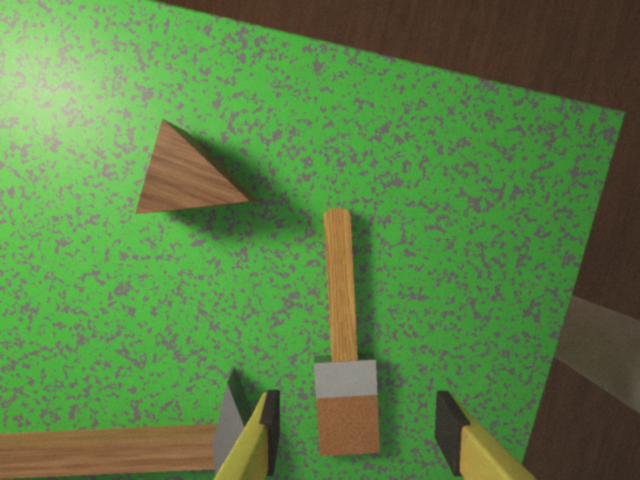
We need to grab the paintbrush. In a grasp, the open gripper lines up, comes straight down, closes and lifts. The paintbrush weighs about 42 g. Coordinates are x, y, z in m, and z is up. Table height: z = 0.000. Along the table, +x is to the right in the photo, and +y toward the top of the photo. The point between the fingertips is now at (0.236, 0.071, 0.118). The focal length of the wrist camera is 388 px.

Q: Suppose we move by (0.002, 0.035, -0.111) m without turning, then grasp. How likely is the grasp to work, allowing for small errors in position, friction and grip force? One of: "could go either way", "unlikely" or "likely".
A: likely

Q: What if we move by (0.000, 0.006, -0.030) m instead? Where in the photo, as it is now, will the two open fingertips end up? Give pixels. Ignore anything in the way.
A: (285, 368) and (417, 369)

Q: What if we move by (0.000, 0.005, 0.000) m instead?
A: (279, 402) and (435, 403)
